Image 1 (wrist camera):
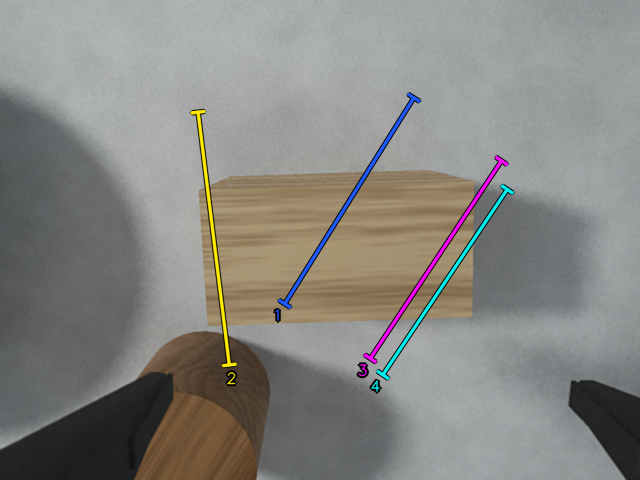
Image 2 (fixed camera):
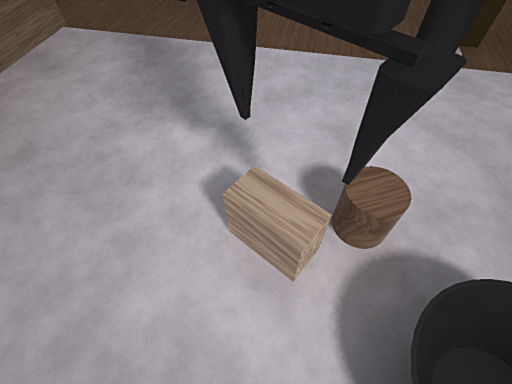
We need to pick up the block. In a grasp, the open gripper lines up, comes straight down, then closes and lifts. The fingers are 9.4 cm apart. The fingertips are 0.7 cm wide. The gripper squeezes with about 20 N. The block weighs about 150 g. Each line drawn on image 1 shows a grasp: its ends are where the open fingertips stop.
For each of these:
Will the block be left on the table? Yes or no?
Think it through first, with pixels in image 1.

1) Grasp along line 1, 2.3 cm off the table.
Open fingertips: (284, 303) and (413, 97)
Way in: clear.
The fingers overlap it by 4.5 cm from their tips.
Width at the pads: 4.8 cm
Once gripped, the pads press on it about 10° from head-on.
Weight: about 150 g
Center of mass: (334, 236), 0.1 cm horizontally from the middle of where it's gripped
The pads can hold that.
Answer: No
